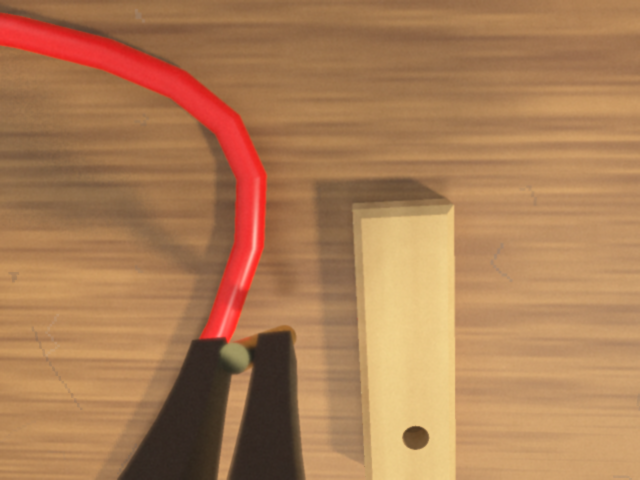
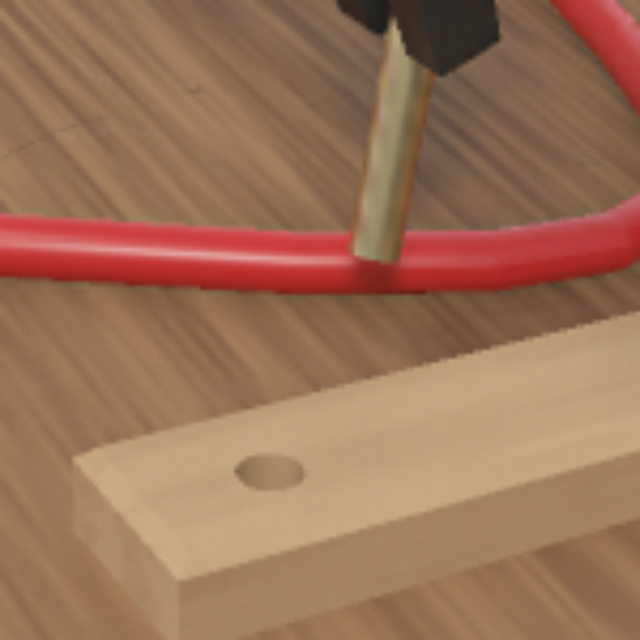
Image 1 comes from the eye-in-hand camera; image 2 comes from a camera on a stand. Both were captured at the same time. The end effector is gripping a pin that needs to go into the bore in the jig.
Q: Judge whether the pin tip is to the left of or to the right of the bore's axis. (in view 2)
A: right
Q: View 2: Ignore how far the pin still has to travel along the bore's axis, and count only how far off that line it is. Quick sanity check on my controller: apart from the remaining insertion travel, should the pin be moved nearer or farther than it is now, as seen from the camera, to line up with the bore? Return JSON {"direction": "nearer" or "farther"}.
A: {"direction": "nearer"}
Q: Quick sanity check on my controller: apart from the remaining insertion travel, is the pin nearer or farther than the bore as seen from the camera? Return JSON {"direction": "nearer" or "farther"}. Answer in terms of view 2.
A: {"direction": "farther"}
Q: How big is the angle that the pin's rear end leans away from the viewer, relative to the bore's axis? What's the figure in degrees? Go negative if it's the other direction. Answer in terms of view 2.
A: 17
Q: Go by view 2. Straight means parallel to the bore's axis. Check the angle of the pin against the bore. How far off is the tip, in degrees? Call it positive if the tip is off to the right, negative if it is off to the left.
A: -8°
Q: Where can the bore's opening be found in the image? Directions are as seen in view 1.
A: (415, 437)
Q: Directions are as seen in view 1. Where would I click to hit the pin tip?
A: (284, 337)
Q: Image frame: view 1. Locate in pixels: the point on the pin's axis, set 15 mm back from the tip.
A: (260, 347)
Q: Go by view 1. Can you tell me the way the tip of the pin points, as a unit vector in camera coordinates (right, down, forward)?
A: [0.24, 0.04, 0.97]
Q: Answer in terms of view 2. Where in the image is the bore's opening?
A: (270, 472)
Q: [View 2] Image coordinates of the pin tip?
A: (373, 255)
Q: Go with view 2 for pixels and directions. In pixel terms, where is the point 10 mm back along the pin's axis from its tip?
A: (392, 151)
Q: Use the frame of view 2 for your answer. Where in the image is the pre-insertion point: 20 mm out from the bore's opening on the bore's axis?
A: (273, 260)
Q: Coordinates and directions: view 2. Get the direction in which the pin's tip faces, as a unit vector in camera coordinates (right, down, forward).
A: [-0.21, 0.91, 0.36]
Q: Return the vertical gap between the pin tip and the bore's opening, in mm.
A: 2.1
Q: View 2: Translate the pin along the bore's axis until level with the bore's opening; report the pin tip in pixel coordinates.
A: (372, 274)
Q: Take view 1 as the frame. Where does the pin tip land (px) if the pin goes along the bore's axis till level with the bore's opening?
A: (285, 333)
